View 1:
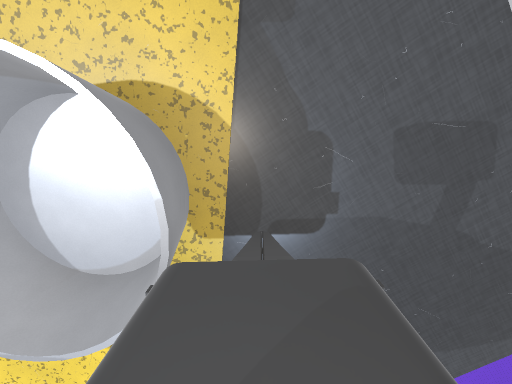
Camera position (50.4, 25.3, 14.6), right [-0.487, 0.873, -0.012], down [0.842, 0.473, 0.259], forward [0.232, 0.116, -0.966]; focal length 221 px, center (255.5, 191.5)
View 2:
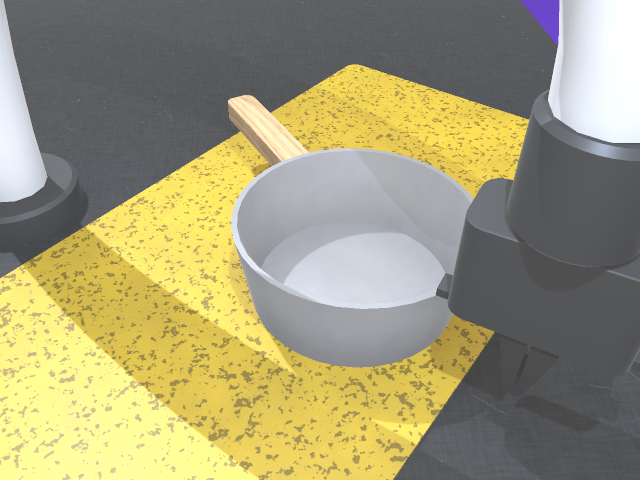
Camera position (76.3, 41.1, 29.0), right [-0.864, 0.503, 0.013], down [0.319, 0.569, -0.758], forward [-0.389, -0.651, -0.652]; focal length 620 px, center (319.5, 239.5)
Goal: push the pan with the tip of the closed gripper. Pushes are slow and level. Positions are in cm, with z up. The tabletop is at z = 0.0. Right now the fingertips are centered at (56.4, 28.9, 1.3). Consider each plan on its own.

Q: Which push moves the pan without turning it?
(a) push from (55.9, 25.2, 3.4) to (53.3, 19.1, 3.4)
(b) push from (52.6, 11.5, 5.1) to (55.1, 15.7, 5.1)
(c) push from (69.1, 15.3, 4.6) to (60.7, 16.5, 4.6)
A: (c)

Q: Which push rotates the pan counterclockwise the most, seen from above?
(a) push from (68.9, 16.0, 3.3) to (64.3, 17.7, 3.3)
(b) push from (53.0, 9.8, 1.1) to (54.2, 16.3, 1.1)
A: (a)
